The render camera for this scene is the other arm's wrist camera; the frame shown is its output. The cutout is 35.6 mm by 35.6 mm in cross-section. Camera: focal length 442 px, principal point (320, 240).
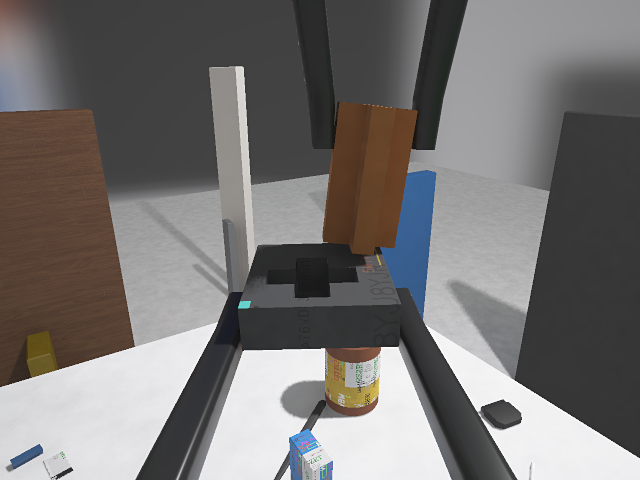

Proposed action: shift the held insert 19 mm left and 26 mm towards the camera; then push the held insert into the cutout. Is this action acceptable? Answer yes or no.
No. Tilt the held insert's tail end 7.2° left and 3.1° towards the camera, pivoting on its tip. Twist it 2.1° clockwise, as seen from its tail end. Then make that move, and slide it straight in.
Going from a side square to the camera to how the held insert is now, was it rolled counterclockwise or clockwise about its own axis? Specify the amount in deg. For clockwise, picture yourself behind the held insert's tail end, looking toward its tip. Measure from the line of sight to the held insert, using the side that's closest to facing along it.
10.1° counterclockwise
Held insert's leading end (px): (357, 242)
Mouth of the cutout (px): (312, 275)
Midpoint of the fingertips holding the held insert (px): (372, 148)
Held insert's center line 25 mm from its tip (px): (365, 186)
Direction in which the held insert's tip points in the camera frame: [-0.11, 0.94, 0.31]
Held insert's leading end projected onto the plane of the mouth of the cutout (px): (357, 250)
